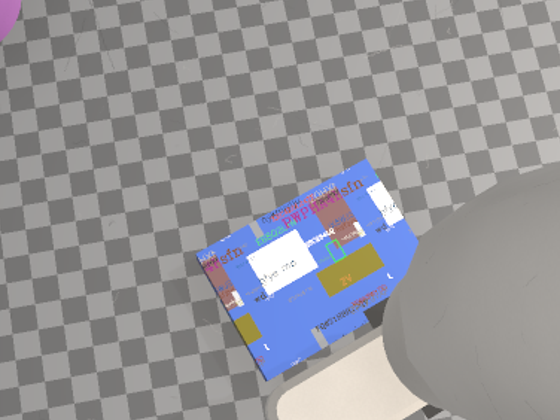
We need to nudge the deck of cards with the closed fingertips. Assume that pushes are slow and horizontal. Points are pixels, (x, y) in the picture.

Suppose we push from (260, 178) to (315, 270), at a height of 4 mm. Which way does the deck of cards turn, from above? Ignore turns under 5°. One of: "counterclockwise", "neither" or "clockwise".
neither
